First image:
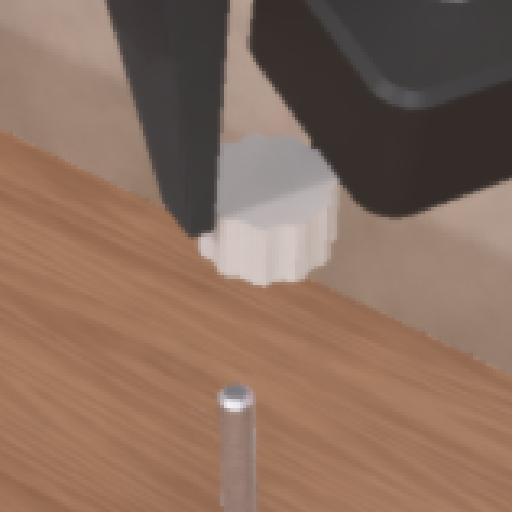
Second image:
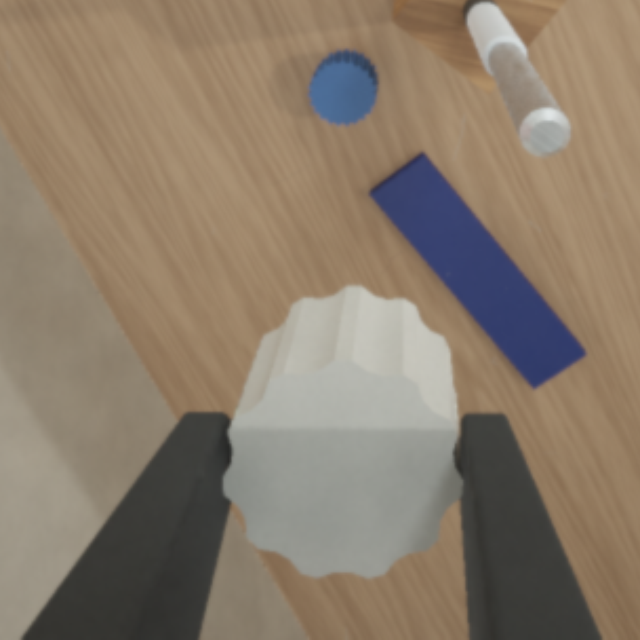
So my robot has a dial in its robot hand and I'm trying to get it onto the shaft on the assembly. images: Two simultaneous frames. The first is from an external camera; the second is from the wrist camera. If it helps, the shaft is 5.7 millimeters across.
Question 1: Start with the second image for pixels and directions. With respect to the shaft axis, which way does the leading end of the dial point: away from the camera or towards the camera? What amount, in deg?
away, 3.7 degrees
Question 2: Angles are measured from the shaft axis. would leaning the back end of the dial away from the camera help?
yes
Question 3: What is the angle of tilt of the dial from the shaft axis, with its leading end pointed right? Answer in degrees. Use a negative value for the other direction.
-0.3
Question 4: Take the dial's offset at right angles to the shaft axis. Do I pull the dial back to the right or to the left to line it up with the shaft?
right
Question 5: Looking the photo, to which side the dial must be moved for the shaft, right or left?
Right
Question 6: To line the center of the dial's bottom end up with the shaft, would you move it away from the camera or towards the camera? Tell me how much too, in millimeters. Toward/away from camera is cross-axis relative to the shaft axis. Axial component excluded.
towards, 28 mm
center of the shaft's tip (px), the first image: (235, 392)
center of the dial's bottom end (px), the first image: (266, 236)
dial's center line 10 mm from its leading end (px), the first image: (267, 193)
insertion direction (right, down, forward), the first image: [0.00, 0.77, 0.64]
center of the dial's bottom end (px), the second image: (353, 381)
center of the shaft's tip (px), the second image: (547, 136)
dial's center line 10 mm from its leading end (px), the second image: (345, 448)
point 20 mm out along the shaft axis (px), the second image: (597, 230)
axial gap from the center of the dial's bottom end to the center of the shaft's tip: 1 mm
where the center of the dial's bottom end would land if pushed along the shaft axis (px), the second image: (354, 376)
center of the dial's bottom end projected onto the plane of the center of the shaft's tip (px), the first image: (266, 240)
